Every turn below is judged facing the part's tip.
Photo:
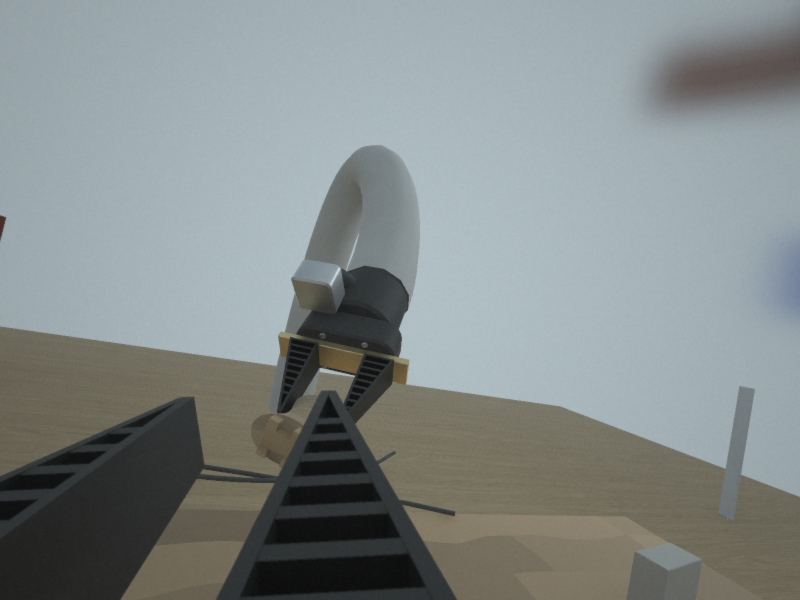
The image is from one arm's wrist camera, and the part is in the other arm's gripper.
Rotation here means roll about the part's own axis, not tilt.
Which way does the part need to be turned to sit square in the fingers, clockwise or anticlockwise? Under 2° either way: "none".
Anticlockwise
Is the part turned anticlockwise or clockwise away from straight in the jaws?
Clockwise
